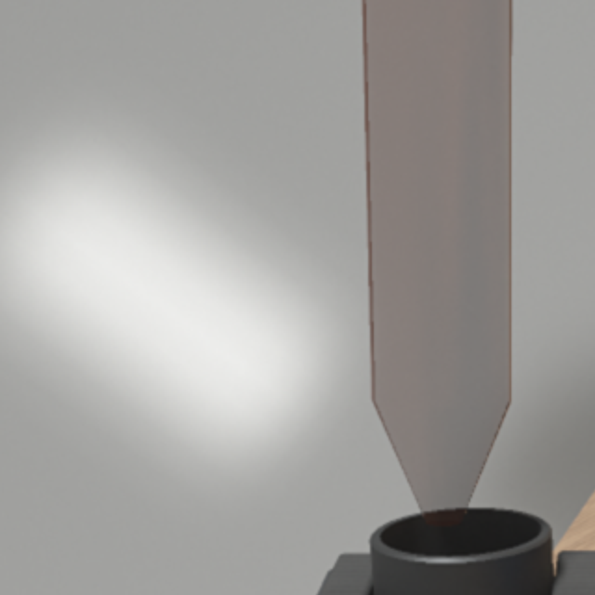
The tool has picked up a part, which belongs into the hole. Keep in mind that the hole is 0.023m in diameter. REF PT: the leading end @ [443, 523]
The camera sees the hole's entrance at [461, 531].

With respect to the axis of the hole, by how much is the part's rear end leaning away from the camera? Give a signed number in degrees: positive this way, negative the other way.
6
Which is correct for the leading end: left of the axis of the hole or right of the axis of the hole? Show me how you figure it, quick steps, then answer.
Leading end at [443, 523], hole at [461, 531]
Gap along the axis ≈ 1.3 mm
Pushed straight in, it lands at [444, 531]
Its miss has a component of 17.4 px left
Scale that way ≈ 7.07 px/mm
Offset = 17.4 / 7.07 = 2.5 mm
Answer: Left
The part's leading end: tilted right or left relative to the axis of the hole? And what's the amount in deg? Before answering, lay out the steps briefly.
Leading end at [443, 523]
50 mm back along its center line: [439, 153]
If it were straight, that would be at [417, 151]
The difference has a component of 21.4 px right
At about 7.69 px/mm, that's 21.4 / 7.69 = 2.8 mm
Its rear end leans asin(2.8 / 50) = 3° that way, so its leading end points left
Answer: Left, 3 degrees
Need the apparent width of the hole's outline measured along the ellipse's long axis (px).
162 px
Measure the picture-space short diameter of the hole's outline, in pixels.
46 px
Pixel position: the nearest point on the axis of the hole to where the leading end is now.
[460, 522]
